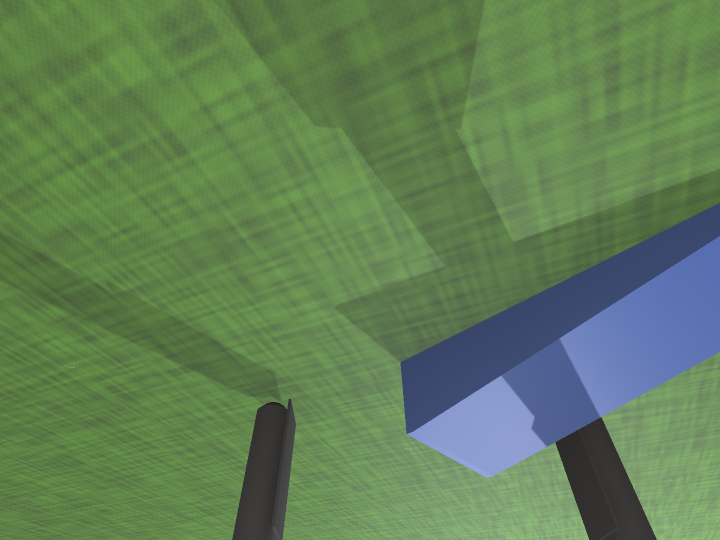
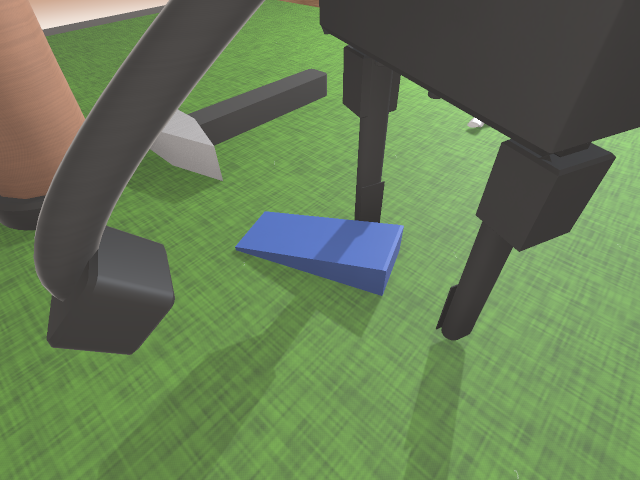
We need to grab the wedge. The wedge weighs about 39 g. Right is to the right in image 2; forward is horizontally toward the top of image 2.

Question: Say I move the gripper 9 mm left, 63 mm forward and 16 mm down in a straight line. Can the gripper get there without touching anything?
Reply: No.
